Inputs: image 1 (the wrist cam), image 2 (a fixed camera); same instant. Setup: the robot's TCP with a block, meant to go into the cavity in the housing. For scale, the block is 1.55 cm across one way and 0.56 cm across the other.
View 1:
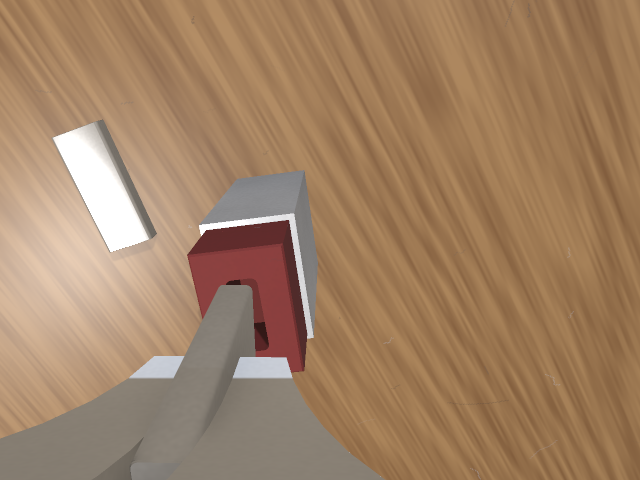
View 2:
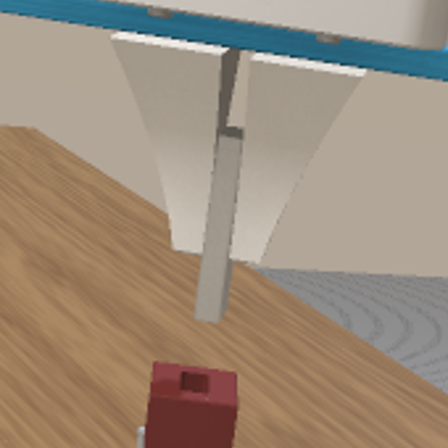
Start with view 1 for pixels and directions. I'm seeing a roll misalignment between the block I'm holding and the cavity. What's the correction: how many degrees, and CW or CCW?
8° CCW
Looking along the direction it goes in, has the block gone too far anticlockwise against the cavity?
No
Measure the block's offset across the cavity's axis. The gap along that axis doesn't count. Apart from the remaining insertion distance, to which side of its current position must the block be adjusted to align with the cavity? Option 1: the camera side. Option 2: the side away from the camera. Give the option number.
2
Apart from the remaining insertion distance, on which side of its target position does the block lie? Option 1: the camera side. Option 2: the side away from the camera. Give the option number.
1
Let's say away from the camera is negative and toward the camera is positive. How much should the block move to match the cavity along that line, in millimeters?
-5.5 mm
